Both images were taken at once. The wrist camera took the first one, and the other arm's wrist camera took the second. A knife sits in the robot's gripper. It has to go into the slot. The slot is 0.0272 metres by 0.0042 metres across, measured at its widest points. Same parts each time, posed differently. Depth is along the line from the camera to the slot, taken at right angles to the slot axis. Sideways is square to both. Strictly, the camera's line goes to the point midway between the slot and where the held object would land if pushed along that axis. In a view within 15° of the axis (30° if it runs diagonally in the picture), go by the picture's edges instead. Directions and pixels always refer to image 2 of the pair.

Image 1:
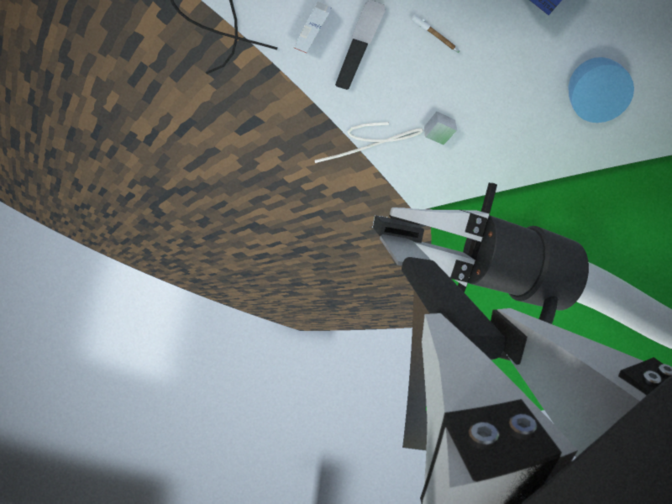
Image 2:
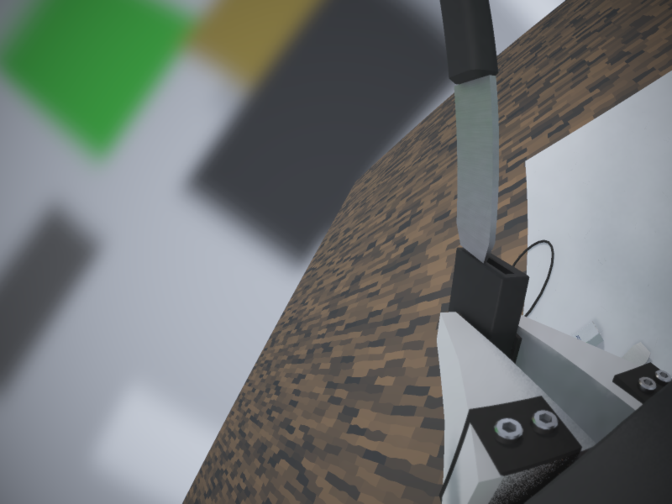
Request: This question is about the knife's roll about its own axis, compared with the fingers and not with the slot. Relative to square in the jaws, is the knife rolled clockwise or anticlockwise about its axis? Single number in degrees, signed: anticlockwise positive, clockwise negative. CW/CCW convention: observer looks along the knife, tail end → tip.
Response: -10

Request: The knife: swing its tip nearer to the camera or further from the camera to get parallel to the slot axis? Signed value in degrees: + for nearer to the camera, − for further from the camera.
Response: 6

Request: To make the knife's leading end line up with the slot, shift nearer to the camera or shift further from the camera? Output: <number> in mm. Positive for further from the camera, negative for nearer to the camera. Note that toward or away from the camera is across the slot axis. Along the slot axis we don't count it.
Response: -2.7

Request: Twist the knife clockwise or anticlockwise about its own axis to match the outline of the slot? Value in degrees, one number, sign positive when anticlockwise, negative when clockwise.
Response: 0

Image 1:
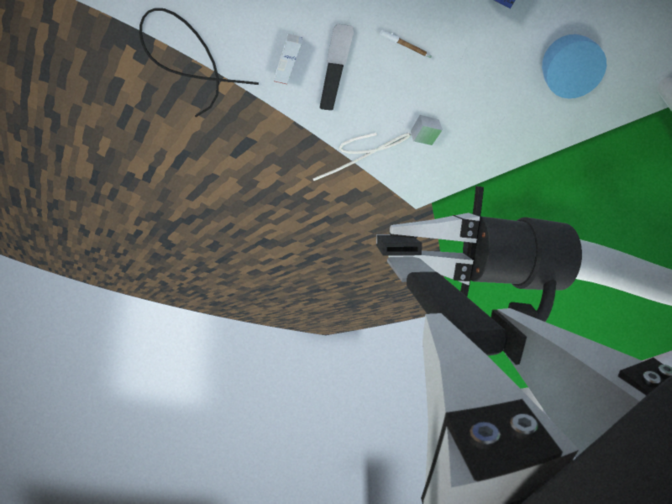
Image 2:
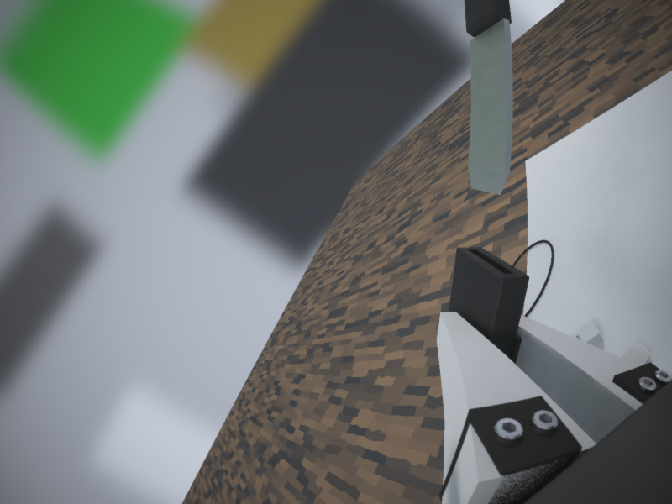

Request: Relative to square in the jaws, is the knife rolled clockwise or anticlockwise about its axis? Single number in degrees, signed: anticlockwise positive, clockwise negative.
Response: 0

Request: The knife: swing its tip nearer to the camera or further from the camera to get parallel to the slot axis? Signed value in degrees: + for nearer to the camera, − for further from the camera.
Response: -1

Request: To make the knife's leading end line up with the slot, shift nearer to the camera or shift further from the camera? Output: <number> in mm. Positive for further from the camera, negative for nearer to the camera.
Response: -4.7

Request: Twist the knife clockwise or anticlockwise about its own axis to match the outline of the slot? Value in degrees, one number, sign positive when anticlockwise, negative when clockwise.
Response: 0
